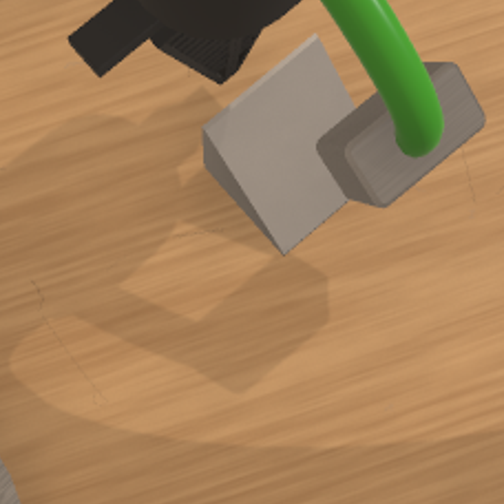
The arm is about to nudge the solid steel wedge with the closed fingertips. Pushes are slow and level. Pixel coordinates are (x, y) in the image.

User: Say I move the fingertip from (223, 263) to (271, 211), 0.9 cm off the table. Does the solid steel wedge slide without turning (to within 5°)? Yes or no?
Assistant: No
